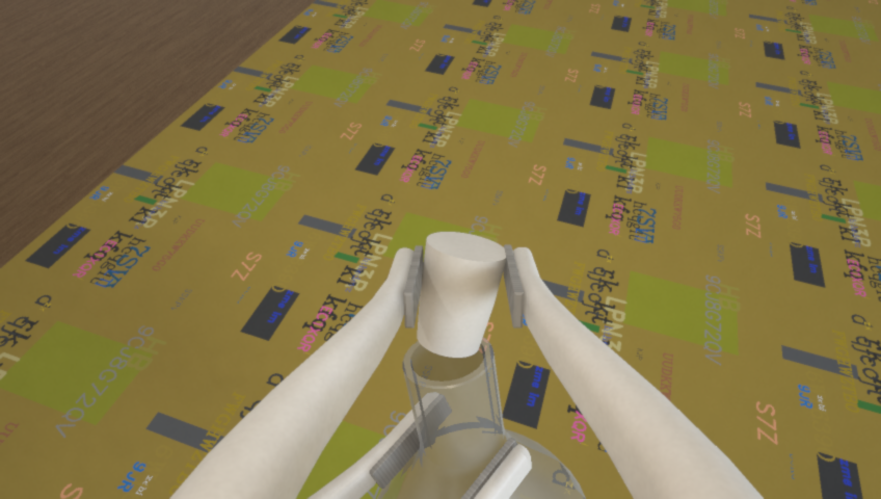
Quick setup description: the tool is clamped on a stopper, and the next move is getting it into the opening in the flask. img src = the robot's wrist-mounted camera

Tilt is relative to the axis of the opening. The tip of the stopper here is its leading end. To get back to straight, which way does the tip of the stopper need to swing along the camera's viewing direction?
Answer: Away from the camera
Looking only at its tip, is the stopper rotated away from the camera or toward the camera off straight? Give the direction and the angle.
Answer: Toward the camera, 6°
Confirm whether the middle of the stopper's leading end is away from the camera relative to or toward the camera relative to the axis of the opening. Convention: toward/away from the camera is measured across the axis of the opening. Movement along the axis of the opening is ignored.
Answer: Away
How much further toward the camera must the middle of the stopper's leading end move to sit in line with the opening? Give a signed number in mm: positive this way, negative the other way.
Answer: 2
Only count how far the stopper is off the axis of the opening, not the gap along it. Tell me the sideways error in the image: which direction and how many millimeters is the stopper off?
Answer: Right, 1 mm
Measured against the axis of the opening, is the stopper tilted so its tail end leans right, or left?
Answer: Right
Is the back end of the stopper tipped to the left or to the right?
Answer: right
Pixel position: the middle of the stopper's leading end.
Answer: (448, 340)
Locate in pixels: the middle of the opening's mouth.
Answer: (447, 356)
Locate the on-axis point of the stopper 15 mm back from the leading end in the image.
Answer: (459, 283)
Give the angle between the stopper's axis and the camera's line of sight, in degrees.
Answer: 62
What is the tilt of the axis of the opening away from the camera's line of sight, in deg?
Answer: 53
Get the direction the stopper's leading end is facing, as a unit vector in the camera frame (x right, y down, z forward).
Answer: [-0.17, 0.93, 0.33]
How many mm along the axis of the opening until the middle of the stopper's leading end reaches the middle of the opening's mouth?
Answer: 3 mm
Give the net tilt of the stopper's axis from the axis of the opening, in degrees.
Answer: 20
